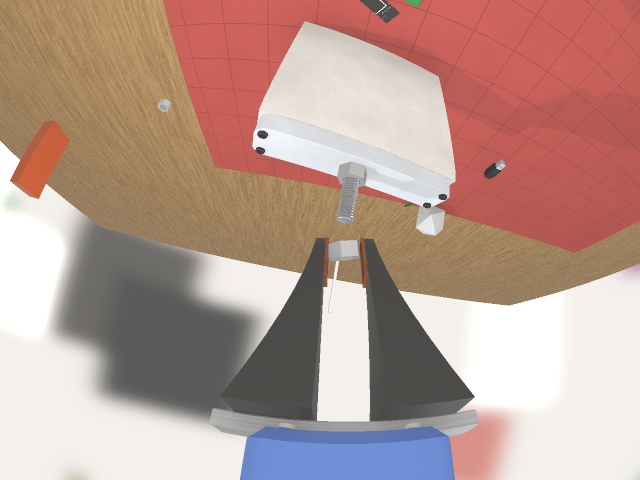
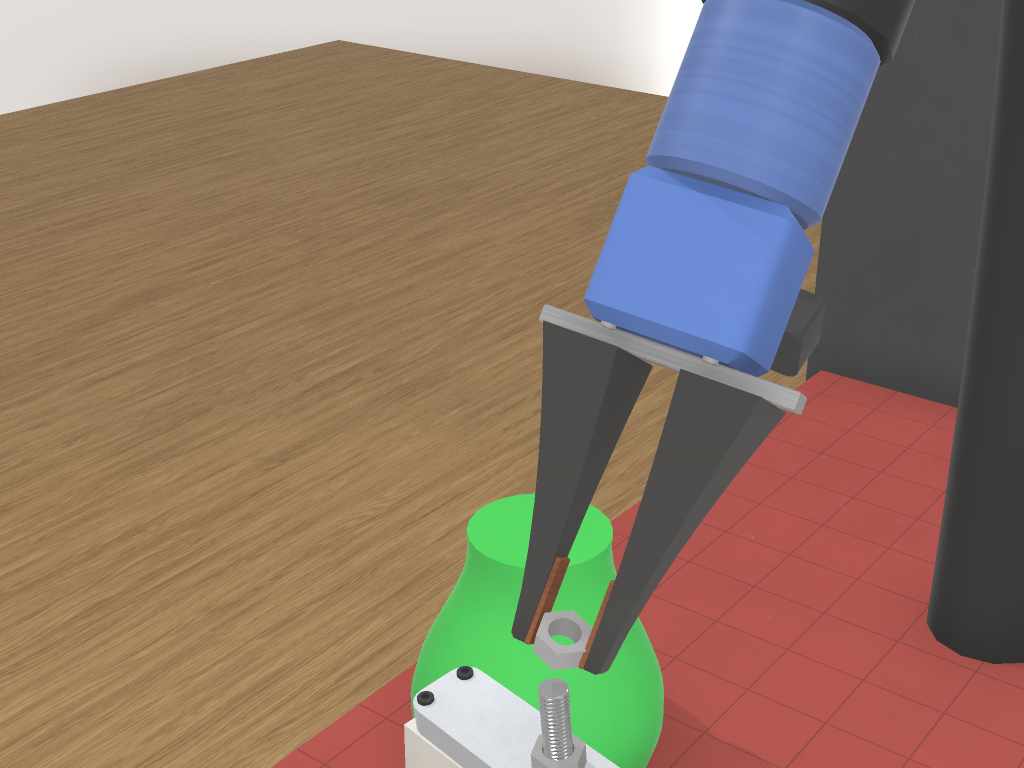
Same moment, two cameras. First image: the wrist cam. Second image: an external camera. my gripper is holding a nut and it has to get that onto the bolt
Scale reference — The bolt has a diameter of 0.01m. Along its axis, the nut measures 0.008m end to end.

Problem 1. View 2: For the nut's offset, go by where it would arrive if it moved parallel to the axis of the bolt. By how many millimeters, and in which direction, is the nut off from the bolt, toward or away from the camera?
2 mm away from the camera

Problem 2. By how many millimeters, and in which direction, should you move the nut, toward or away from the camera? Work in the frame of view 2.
2 mm toward the camera

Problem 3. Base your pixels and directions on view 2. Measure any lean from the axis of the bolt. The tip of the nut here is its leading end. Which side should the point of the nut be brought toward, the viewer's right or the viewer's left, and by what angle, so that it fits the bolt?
The viewer's right, 11.4°

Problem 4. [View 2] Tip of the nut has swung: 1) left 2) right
1

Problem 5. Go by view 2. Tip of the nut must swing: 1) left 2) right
2

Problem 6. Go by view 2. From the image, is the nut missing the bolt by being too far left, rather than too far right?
No

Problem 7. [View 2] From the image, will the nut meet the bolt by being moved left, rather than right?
Yes

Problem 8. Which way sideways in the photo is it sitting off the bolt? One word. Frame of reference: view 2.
right

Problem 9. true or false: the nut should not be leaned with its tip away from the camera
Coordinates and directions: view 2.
true

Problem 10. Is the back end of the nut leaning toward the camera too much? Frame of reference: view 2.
Yes
